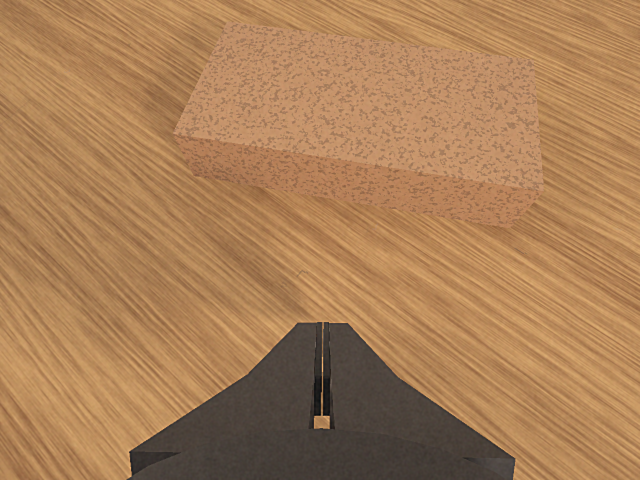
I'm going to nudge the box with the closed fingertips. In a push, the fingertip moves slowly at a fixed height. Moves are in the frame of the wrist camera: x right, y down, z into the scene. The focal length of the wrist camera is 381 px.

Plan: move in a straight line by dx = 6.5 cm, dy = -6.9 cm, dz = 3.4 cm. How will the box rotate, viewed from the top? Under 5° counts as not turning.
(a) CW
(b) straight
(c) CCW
c

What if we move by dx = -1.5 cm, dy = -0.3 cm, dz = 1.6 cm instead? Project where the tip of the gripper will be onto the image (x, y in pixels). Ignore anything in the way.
(280, 315)
